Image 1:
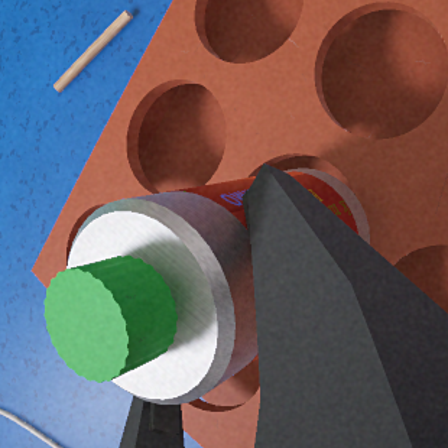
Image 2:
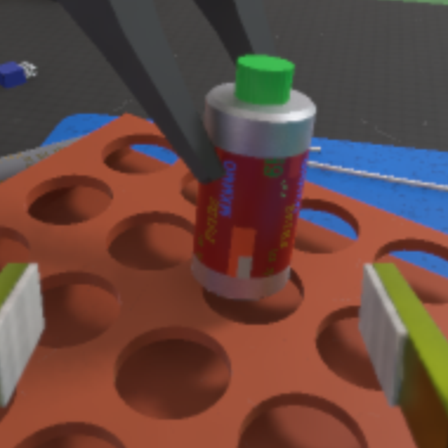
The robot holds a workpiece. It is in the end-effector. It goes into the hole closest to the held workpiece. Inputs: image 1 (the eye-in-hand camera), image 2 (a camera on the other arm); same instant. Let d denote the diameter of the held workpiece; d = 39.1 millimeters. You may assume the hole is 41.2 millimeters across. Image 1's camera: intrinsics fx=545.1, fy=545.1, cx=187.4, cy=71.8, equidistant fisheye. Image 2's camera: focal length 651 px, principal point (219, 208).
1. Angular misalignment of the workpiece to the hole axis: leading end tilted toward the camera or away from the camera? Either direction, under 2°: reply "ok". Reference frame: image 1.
Toward
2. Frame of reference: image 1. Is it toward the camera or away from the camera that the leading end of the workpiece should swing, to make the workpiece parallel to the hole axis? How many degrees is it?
Away, 4°
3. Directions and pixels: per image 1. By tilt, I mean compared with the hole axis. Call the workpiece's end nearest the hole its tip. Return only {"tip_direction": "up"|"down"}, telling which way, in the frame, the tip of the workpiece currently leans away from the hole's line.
{"tip_direction": "up"}
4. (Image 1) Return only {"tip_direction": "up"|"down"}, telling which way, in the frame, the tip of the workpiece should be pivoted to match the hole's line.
{"tip_direction": "down"}
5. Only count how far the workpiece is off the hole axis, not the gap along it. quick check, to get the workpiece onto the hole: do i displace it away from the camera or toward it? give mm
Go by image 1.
away from the camera, 5 mm
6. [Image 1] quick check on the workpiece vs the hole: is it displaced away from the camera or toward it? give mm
toward the camera, 5 mm
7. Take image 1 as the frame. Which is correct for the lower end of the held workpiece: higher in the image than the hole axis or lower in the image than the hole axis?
Lower
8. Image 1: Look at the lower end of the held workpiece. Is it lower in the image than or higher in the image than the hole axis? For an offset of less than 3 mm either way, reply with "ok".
Lower
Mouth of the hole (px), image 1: (293, 222)
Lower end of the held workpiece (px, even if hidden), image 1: (306, 235)
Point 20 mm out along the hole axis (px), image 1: (265, 223)
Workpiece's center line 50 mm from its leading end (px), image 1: (209, 278)
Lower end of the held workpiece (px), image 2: (239, 274)
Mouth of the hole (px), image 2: (252, 287)
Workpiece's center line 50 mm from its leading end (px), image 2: (253, 160)
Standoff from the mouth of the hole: 3 mm
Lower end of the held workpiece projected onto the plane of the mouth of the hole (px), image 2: (239, 280)
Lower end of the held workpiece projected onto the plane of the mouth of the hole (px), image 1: (310, 234)
